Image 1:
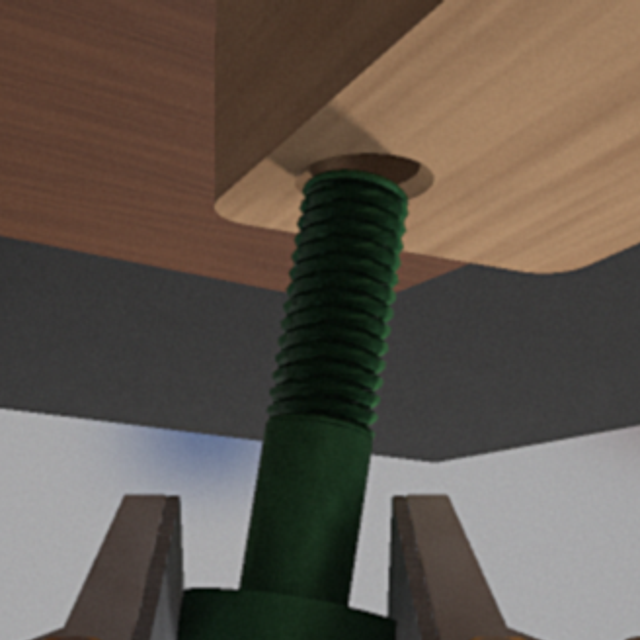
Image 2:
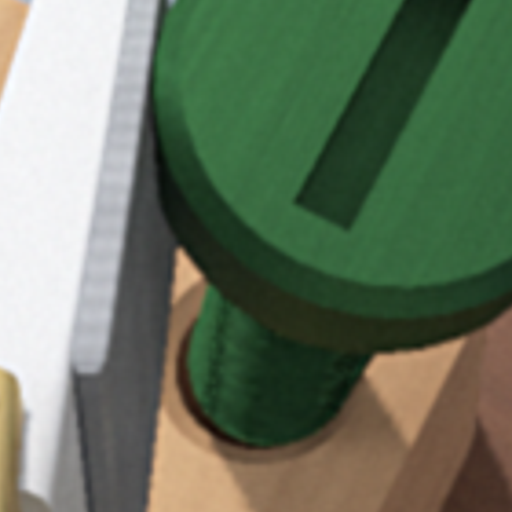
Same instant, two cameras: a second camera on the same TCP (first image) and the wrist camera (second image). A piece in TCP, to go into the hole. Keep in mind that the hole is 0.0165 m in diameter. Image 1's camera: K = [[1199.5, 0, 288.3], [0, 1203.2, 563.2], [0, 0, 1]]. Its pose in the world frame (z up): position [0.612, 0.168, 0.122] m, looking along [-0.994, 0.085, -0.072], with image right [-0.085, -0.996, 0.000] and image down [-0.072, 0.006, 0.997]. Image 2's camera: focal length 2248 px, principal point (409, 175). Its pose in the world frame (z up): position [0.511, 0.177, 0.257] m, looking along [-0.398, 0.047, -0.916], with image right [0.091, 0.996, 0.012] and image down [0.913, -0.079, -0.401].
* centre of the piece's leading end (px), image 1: (356, 193)
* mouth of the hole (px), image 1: (364, 181)
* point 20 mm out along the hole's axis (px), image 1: (364, 316)
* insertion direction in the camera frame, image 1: [0.00, -1.00, 0.07]
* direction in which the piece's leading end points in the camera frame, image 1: [0.15, -0.98, 0.14]
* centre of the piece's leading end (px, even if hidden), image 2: (271, 366)
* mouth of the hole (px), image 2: (260, 360)
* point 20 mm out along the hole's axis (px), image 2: (248, 285)
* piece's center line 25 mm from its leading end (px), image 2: (303, 290)
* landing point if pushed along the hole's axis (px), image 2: (272, 374)
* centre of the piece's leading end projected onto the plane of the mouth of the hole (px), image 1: (356, 178)

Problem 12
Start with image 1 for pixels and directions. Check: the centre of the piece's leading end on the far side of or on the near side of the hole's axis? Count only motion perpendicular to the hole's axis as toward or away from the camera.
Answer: near side

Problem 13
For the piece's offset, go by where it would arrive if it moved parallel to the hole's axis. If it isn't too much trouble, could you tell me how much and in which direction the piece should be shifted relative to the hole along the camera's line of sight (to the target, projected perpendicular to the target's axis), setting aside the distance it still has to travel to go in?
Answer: 1 mm away from the camera

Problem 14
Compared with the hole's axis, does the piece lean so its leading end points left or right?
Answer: right

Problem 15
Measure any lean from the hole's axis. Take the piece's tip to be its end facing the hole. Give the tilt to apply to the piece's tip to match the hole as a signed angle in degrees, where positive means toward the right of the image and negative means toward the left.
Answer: -9°

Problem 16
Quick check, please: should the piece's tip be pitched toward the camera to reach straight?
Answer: Yes

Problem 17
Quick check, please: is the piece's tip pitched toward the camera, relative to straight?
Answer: No
